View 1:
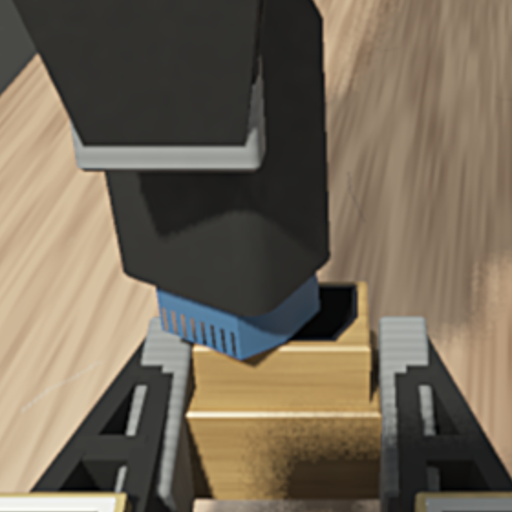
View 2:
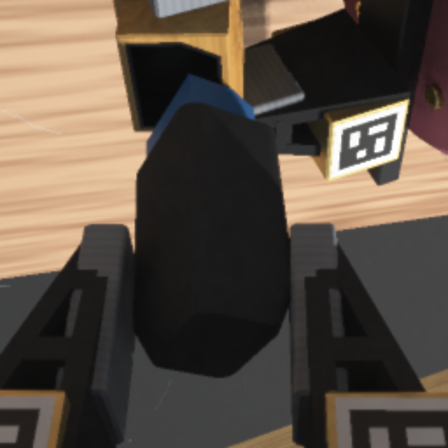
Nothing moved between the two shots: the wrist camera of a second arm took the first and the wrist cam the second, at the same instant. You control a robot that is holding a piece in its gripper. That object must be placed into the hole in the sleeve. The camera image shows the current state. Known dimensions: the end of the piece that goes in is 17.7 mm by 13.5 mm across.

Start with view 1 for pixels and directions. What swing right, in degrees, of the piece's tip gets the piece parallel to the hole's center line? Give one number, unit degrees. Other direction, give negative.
-1
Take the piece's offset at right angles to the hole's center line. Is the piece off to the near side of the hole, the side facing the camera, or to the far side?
near
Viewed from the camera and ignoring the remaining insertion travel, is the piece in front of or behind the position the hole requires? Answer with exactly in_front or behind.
in_front
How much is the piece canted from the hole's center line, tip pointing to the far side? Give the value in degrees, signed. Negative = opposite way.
5
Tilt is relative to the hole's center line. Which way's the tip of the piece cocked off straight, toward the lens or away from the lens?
Away
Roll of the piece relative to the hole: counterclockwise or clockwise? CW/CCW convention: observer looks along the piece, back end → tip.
Clockwise
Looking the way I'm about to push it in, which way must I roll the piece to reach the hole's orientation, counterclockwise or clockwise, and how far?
Counterclockwise, 30°.
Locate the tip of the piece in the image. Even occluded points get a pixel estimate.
(233, 318)
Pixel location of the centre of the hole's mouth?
(286, 311)
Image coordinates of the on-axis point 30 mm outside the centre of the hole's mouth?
(277, 90)
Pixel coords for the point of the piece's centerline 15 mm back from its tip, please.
(222, 216)
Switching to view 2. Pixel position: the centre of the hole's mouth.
(177, 87)
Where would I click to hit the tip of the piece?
(202, 119)
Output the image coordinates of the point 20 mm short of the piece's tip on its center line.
(206, 210)
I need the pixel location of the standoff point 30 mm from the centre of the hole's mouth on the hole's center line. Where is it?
(164, 229)
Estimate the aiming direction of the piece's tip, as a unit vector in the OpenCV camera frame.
[-0.06, -0.78, 0.63]
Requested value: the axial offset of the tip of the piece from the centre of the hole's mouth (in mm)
1.1 mm
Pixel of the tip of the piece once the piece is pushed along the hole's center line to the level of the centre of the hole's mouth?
(202, 115)
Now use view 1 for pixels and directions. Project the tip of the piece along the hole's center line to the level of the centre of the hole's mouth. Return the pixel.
(234, 326)
